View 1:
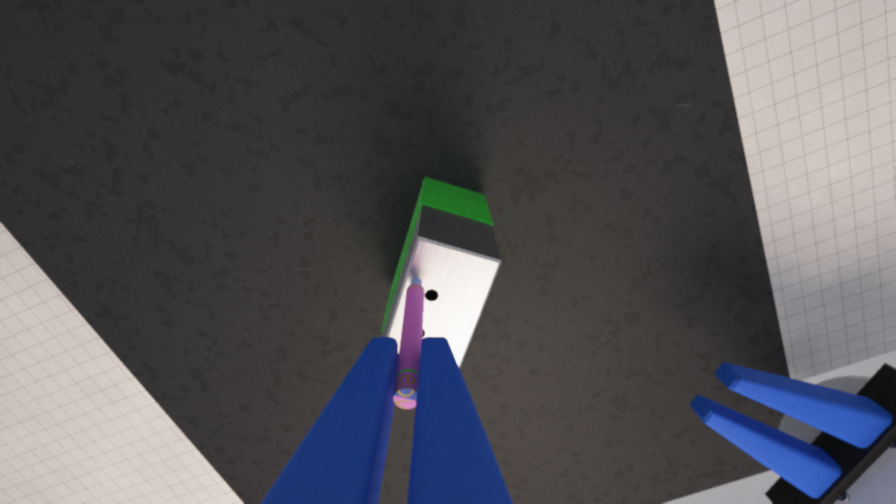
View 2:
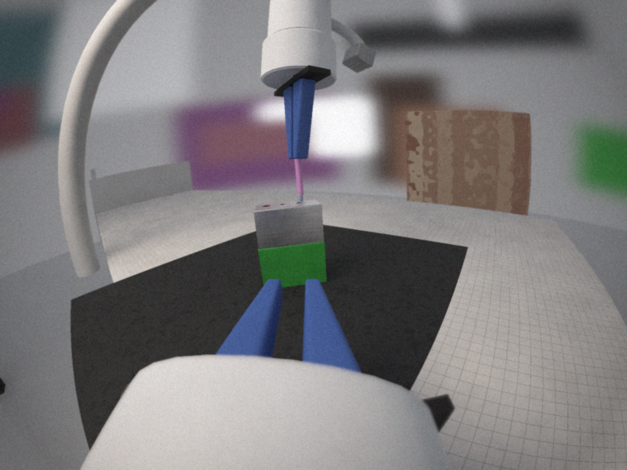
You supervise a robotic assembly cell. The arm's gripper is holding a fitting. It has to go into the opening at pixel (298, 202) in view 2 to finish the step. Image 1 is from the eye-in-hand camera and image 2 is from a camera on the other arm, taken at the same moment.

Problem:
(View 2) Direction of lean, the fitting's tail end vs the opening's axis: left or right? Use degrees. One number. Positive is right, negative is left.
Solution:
-0.7

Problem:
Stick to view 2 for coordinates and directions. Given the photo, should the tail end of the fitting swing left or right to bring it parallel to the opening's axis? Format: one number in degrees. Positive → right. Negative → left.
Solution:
+0.7

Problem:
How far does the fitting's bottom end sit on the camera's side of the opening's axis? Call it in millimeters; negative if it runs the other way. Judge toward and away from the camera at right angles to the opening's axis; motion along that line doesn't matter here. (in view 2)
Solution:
-7

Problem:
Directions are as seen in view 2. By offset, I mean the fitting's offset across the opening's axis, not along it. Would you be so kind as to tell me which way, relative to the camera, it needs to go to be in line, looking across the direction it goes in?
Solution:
Toward the camera

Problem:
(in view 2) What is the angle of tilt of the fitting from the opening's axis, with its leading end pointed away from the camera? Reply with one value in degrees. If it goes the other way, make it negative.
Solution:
+1.0
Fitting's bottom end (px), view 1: (416, 282)
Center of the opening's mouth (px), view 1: (431, 295)
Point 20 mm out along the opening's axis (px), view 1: (430, 325)
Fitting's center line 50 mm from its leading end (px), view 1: (408, 373)
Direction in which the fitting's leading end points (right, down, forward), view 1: [-0.02, -0.40, 0.91]
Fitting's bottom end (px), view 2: (301, 201)
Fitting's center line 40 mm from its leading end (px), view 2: (297, 162)
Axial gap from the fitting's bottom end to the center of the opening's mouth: 0 mm
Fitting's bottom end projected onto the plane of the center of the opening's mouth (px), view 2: (301, 201)
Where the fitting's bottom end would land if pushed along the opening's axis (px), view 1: (416, 282)

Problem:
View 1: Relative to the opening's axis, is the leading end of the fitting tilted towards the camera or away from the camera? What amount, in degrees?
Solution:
Towards, 0.9°
